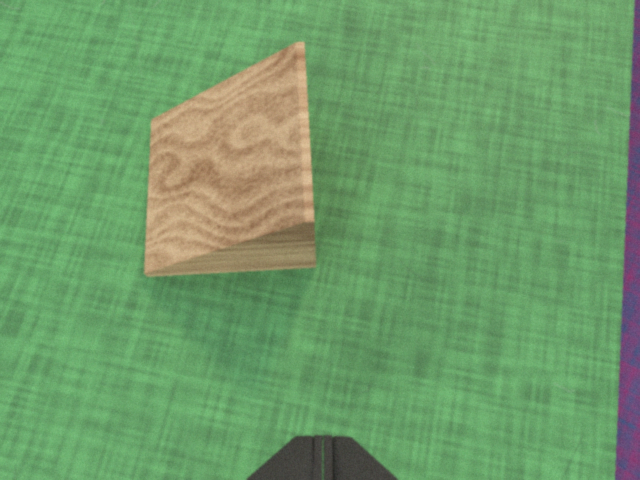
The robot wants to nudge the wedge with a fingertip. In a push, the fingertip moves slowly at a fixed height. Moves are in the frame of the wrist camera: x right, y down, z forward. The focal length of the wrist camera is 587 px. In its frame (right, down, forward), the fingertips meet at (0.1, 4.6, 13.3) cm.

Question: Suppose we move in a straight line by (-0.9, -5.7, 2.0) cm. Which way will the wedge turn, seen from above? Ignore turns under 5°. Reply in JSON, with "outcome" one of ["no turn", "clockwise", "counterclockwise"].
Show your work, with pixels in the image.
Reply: The push goes from (323, 443) to (287, 196).
In the image, it goes mostly up.
The center of mass is at (249, 173).
The push's line passes right of the center of mass.
Pushing up, right of the center of mass, turns it counterclockwise.
Answer: {"outcome": "counterclockwise"}

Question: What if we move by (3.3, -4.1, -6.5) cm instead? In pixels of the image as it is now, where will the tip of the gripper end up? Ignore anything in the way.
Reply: (611, 285)

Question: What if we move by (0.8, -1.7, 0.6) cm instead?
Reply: (355, 360)
